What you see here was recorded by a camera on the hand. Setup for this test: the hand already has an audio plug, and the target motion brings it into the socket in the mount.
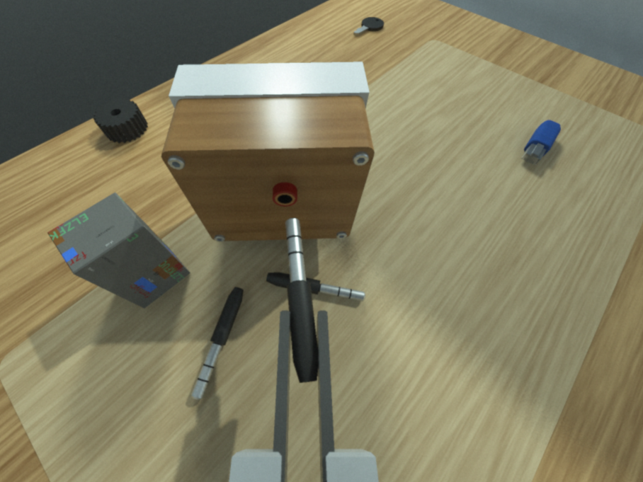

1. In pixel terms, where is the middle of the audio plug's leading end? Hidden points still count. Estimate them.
[292, 220]
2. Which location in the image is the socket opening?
[284, 199]
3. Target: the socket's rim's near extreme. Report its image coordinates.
[284, 194]
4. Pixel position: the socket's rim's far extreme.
[285, 203]
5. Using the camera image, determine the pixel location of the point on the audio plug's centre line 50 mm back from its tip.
[303, 336]
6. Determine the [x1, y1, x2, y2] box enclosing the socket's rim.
[277, 194, 292, 203]
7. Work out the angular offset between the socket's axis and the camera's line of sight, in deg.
53°
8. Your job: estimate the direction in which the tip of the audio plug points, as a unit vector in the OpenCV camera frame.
[-0.10, -0.90, 0.42]
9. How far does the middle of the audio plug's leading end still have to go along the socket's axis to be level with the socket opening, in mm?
12 mm
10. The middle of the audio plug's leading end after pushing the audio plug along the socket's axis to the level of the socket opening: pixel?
[292, 198]
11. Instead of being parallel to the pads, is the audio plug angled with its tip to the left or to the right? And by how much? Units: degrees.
Left, 6°
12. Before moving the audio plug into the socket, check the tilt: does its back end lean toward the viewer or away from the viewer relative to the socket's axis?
Away
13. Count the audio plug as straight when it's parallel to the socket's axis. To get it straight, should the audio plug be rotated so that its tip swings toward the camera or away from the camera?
Away from the camera
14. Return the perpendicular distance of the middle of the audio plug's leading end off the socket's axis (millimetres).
3 mm
